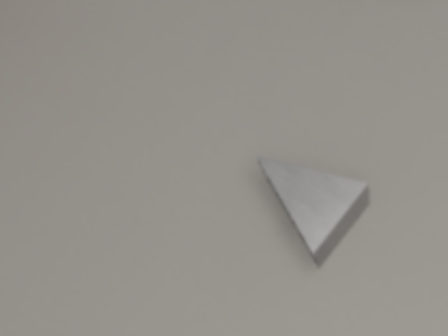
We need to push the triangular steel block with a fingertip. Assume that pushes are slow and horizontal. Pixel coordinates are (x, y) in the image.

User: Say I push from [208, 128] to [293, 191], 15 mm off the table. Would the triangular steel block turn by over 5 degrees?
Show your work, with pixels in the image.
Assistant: In the image, it goes mostly right.
The center of mass is at [315, 207].
The push's line passes through the center of mass.
Pushing right, through the center of mass, slides it with almost no turn.
Answer: No.
